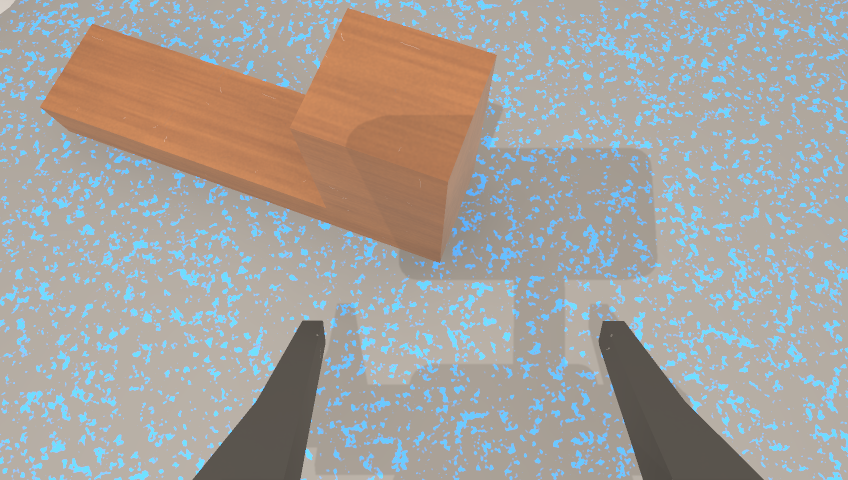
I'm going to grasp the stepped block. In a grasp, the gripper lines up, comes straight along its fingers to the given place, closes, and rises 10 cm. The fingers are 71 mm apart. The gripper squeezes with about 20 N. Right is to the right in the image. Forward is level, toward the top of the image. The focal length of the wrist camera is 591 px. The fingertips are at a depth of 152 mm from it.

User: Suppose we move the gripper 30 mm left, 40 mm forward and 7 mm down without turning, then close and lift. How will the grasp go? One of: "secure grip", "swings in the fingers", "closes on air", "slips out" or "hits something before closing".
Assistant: secure grip

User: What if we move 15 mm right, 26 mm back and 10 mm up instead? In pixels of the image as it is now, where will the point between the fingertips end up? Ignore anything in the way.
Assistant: (534, 438)

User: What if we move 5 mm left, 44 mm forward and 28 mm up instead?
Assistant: (445, 122)
